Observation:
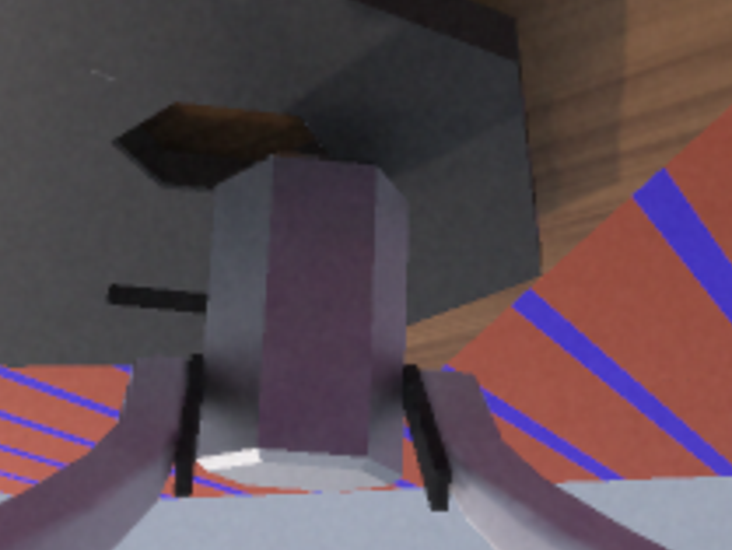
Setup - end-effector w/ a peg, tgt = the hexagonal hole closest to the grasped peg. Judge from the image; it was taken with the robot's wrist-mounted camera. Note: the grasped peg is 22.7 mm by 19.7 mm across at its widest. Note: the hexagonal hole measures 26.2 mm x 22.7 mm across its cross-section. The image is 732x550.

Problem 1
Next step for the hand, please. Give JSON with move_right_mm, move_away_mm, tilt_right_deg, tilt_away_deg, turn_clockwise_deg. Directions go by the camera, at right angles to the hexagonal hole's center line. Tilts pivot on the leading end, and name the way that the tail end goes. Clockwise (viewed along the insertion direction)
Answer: {"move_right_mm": -10.5, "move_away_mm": -1.4, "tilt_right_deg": 0, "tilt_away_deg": -2, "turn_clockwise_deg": 2}
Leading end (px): (313, 184)
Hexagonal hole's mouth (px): (225, 154)
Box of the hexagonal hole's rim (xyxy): [120, 105, 330, 196]
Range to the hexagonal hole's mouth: 14.2 cm
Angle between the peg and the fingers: 54°
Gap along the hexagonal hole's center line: 2.6 mm
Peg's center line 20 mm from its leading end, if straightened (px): (305, 347)
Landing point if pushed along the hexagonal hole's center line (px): (313, 164)
